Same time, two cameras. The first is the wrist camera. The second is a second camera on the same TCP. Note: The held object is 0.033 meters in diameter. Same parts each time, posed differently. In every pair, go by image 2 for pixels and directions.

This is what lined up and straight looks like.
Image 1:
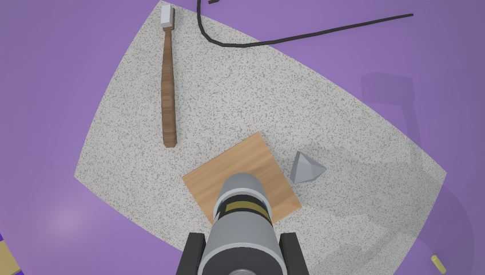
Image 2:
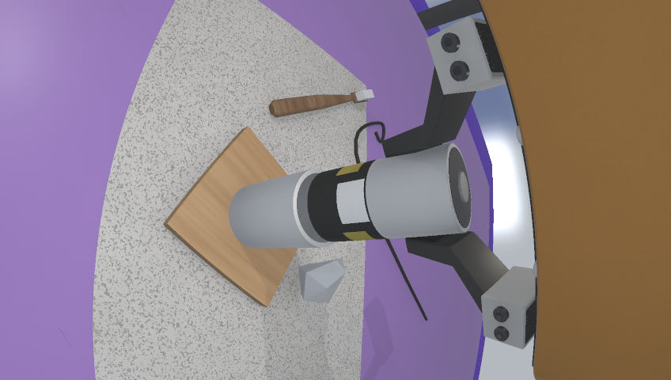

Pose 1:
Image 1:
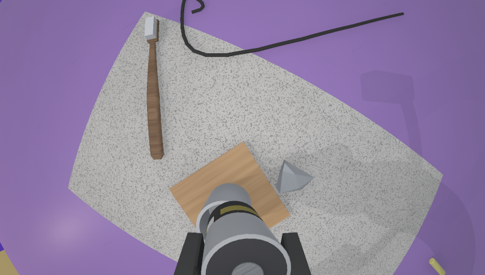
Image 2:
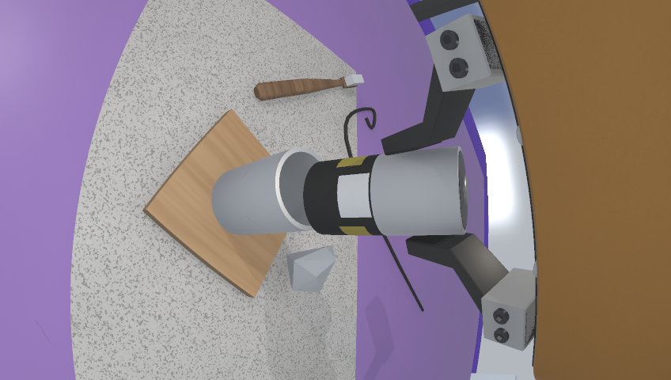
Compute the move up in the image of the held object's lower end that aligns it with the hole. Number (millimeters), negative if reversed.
+5.7

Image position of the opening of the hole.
(307, 188)

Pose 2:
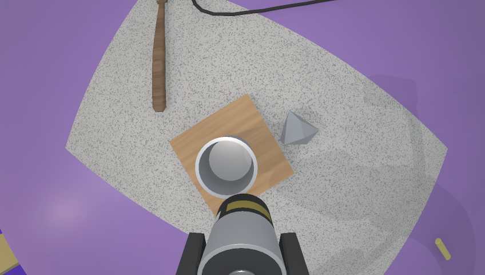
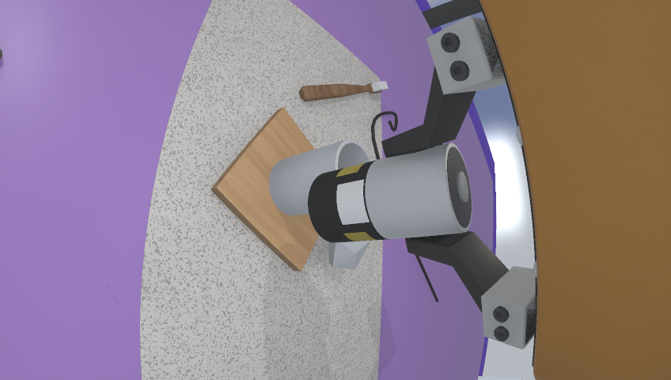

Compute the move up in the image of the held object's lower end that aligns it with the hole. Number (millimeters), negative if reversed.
+15.0

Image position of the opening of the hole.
(356, 172)

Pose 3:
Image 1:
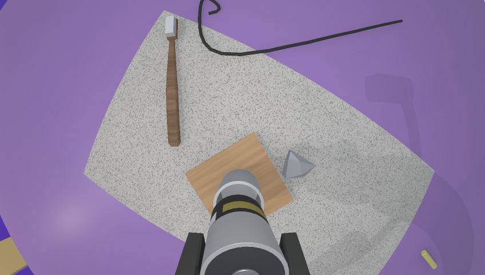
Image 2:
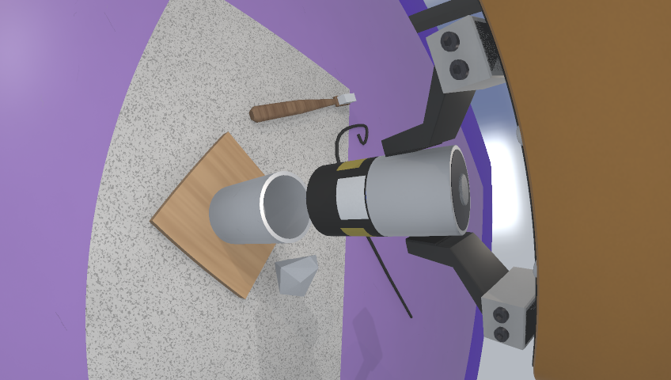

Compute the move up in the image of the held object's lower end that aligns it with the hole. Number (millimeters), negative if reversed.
-0.1

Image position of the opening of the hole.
(288, 206)
